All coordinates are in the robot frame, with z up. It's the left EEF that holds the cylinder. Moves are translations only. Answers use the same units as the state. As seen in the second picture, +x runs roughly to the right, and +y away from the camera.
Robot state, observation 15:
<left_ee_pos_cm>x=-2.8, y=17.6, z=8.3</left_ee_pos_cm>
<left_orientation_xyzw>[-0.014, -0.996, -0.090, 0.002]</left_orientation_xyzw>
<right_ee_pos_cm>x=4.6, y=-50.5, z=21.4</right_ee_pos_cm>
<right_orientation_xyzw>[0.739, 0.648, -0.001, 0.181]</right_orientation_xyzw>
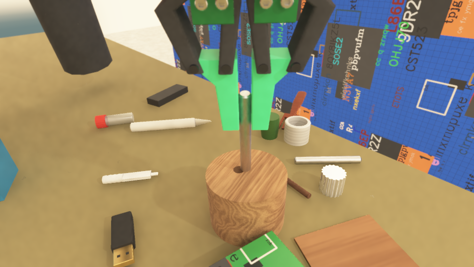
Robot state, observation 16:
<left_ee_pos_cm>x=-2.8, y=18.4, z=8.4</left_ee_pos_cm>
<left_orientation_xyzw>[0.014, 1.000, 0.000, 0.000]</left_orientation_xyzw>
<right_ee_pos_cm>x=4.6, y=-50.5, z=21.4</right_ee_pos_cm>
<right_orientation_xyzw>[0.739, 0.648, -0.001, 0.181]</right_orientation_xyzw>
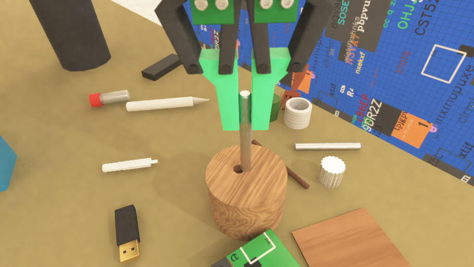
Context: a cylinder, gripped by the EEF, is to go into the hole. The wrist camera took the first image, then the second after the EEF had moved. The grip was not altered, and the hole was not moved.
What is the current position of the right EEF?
x=4.6, y=-50.5, z=21.4
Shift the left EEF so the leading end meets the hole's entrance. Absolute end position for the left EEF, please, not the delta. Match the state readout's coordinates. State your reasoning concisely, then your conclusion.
Now at x=-2.8, y=18.4, z=8.4
Move by x=-0.5, y=0.0, z=0.0
x: -2.8 - 0.5 = -3.3
y: 18.4 + 0.0 = 18.4
z: 8.4 + 0.0 = 8.4
So: x=-3.3, y=18.4, z=8.4
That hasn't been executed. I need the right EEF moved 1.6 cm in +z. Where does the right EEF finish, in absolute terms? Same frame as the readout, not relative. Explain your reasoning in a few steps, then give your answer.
Now at x=4.6, y=-50.5, z=21.4
Move by x=0.0, y=0.0, z=1.6
x: 4.6 + 0.0 = 4.6
y: -50.5 + 0.0 = -50.5
z: 21.4 + 1.6 = 23.0
So: x=4.6, y=-50.5, z=23.0
